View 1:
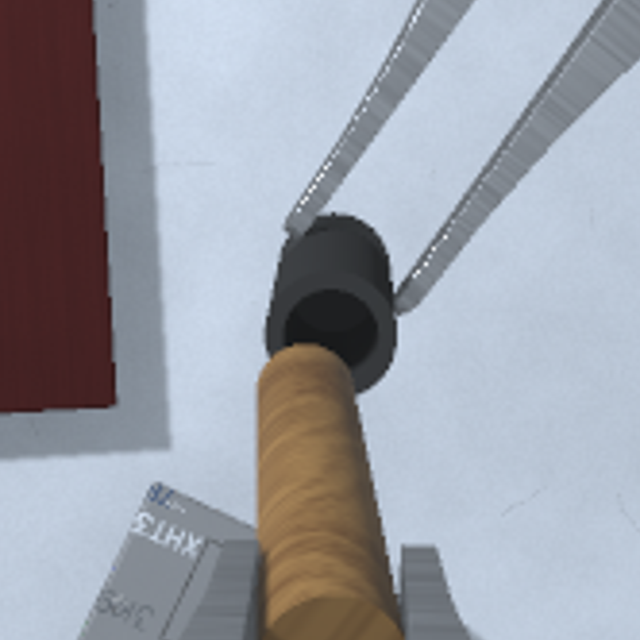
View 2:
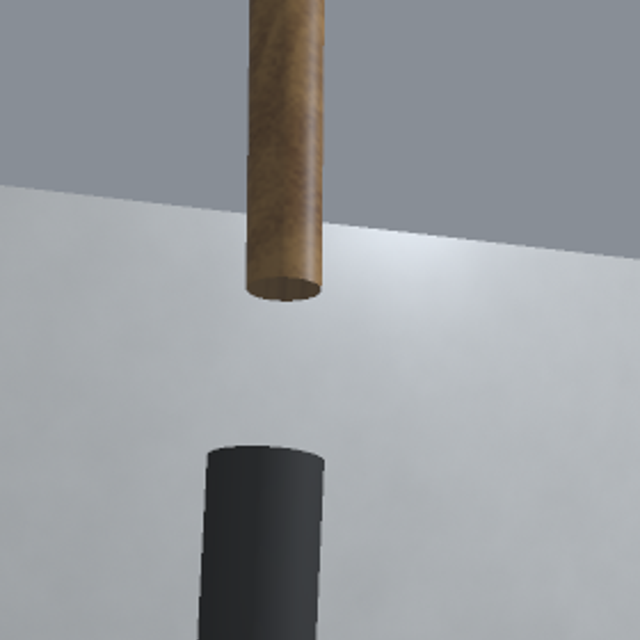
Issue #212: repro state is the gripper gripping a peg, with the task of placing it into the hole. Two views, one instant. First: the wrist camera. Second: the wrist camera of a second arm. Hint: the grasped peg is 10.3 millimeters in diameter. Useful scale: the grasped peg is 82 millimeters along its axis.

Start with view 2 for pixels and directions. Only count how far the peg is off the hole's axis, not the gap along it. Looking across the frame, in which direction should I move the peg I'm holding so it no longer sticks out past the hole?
To the left.
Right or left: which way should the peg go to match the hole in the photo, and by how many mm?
Left, 1.3 mm
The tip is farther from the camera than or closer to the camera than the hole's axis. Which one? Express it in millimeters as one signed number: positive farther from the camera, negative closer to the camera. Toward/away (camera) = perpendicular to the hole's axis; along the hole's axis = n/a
+2.4
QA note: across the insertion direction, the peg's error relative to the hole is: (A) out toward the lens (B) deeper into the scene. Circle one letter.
B
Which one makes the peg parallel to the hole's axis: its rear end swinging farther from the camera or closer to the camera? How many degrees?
1° farther
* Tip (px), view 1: (305,392)
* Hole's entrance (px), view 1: (331,336)
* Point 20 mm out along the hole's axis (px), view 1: (329,373)
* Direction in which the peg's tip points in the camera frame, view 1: [-0.09, -0.23, 0.97]
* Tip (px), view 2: (283,289)
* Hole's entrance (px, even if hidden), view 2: (265,458)
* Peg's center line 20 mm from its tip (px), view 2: (285,145)
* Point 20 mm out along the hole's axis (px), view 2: (272,311)
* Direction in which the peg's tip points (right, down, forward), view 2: [-0.01, 1.00, -0.06]
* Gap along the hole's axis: 24.0 mm
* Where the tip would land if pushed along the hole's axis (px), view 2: (275,463)
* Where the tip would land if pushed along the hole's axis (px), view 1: (309,345)
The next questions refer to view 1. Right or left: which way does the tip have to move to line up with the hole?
Right
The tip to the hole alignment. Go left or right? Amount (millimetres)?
2.5 mm right
